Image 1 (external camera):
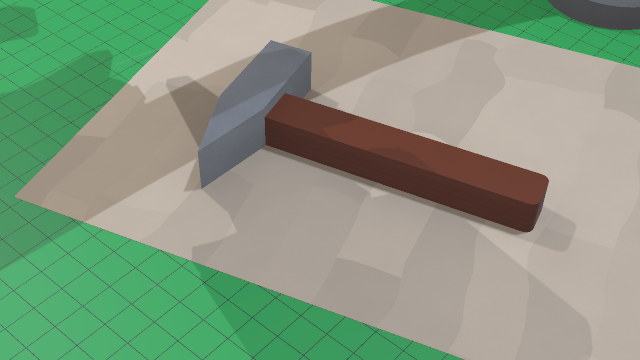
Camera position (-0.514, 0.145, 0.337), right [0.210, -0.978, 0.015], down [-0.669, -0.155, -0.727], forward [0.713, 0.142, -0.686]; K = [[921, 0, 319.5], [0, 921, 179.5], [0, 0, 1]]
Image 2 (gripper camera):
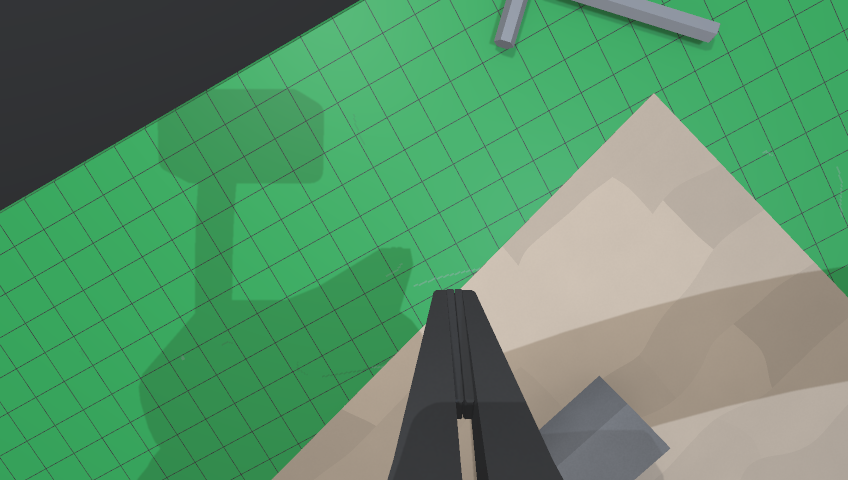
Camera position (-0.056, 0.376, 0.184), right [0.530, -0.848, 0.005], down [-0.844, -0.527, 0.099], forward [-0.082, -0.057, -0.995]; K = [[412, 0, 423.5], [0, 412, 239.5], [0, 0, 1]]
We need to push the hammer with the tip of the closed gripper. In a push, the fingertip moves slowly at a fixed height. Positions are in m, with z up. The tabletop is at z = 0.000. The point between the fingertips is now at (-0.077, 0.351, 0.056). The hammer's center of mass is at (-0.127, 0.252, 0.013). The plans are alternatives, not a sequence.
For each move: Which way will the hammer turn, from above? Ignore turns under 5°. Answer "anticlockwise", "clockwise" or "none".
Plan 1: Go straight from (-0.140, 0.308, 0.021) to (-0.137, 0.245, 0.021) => anticlockwise
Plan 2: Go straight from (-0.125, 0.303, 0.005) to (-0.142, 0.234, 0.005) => anticlockwise
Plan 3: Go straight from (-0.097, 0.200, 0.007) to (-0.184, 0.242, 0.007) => clockwise
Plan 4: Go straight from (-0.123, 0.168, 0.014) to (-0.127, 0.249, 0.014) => clockwise
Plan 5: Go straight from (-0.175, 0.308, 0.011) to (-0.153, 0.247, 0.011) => anticlockwise
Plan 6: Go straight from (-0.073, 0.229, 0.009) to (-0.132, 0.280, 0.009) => anticlockwise
